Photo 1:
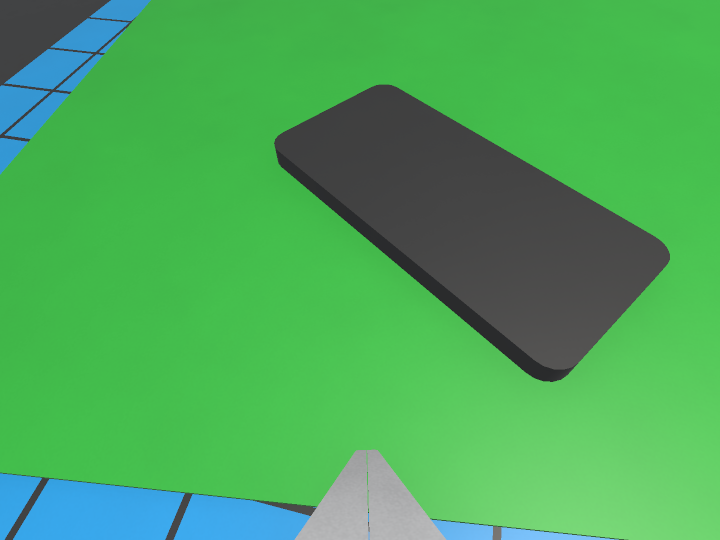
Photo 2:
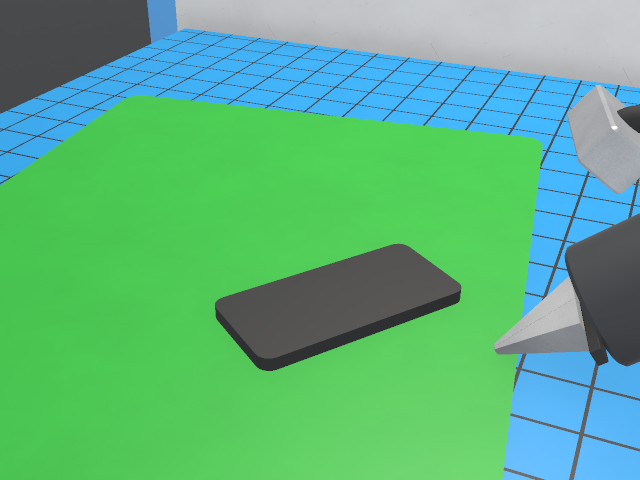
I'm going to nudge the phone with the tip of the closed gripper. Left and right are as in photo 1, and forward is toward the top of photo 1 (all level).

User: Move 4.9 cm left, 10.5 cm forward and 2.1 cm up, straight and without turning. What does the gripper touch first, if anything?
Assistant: Nothing
